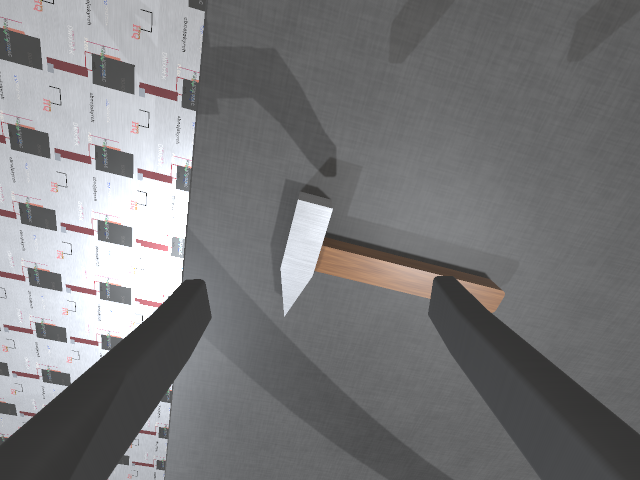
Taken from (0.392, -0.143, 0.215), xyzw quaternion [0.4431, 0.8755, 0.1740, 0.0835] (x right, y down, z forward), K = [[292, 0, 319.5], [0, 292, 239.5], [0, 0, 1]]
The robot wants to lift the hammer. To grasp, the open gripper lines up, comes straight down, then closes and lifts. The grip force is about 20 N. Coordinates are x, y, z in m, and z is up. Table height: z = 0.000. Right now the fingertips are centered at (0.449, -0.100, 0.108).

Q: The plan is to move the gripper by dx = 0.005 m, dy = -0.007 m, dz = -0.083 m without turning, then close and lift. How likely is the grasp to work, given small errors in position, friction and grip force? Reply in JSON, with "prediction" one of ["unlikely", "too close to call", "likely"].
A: {"prediction": "too close to call"}

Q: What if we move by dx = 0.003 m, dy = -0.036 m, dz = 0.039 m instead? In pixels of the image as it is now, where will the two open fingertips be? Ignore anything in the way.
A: (39, 322) and (381, 317)

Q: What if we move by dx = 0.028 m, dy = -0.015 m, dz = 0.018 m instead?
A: (124, 356) and (369, 353)

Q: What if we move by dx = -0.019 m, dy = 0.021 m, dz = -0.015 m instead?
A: (279, 276) and (480, 273)

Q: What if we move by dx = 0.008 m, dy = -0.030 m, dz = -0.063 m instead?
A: (193, 226) and (348, 224)
